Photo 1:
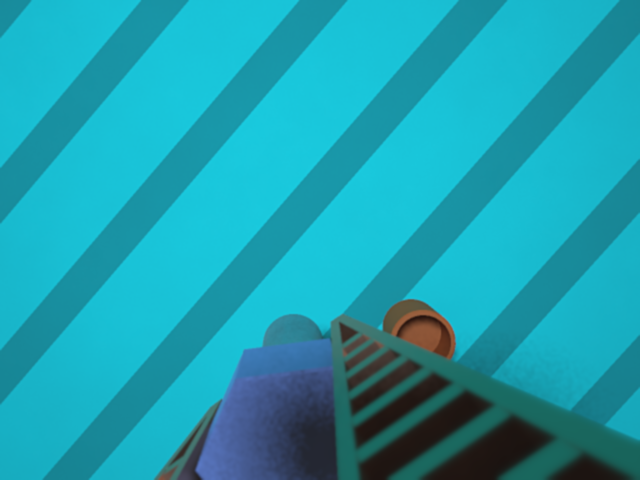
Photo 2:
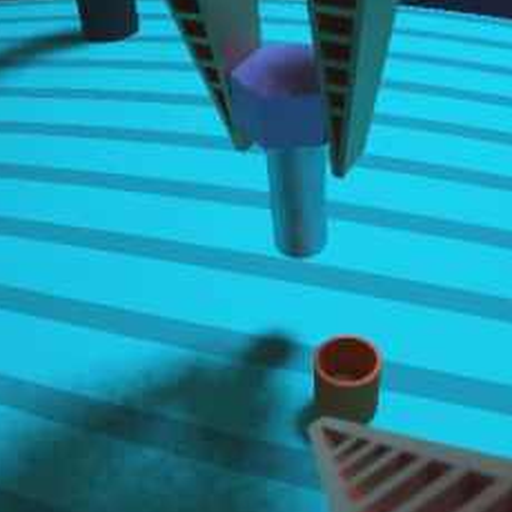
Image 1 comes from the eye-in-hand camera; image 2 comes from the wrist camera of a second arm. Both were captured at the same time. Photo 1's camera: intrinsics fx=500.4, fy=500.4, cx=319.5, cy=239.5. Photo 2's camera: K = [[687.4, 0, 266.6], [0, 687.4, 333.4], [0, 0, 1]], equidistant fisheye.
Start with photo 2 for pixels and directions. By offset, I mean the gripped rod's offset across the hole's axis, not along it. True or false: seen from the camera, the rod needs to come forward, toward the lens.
True
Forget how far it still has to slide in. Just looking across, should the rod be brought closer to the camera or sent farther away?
closer
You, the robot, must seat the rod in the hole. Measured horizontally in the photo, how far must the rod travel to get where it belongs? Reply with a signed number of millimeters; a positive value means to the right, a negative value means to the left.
+15.8 mm
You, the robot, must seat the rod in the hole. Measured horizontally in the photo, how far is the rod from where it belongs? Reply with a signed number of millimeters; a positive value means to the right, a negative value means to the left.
-15.8 mm
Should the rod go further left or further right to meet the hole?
right
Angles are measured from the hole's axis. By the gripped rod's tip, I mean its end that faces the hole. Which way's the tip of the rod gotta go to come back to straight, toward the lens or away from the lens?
Toward
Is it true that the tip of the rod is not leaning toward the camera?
Yes
